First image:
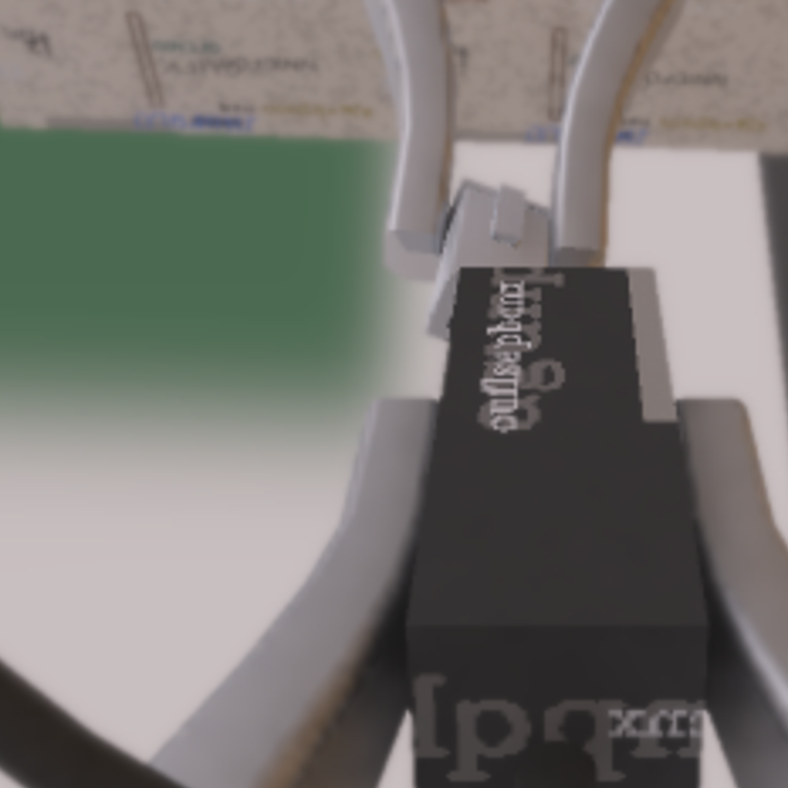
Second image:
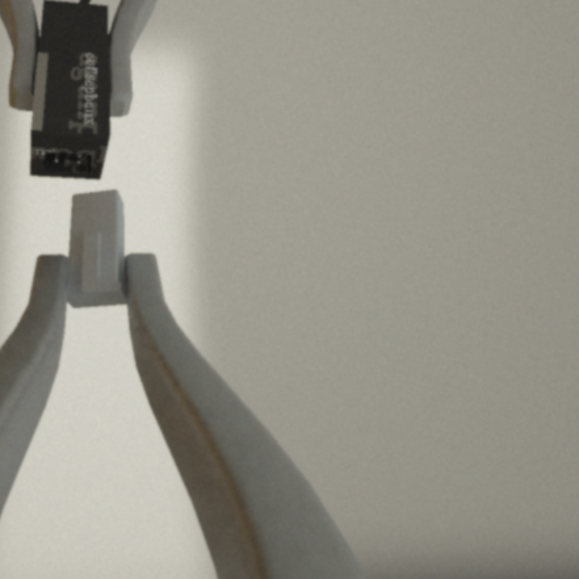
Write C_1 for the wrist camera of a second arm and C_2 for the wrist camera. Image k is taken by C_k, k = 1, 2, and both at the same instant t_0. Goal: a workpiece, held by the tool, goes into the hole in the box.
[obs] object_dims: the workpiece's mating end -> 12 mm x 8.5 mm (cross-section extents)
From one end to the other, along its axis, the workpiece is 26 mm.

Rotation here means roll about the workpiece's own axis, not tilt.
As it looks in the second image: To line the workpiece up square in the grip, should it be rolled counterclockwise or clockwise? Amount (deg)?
clockwise, 15°
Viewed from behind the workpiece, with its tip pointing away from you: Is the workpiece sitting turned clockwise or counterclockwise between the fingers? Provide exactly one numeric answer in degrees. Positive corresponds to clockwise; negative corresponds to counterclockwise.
-15
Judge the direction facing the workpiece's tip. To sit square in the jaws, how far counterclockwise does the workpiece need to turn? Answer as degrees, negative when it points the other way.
15
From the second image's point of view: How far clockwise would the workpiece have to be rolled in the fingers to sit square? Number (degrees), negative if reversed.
15
